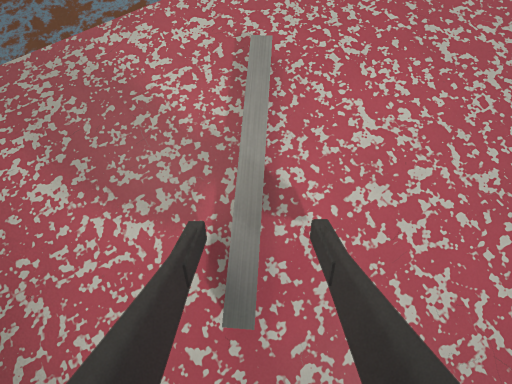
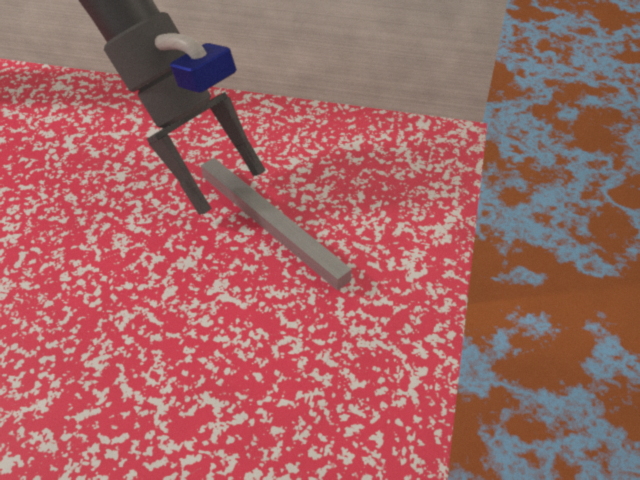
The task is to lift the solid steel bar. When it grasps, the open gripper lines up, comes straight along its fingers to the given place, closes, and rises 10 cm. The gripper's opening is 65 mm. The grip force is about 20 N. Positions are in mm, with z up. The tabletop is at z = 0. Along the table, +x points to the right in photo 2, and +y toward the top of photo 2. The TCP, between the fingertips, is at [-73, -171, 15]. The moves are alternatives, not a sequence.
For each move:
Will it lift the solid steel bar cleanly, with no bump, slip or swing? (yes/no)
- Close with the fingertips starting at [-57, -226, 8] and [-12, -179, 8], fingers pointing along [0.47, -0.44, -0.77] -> yes
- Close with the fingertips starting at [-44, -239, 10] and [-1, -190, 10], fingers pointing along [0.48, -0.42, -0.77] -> yes
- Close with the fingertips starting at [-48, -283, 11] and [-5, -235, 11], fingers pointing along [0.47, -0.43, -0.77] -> no
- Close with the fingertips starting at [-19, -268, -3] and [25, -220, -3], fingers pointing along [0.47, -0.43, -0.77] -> no
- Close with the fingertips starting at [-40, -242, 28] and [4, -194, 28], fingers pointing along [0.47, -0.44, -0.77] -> no
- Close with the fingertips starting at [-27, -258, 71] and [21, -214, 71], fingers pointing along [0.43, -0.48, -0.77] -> no
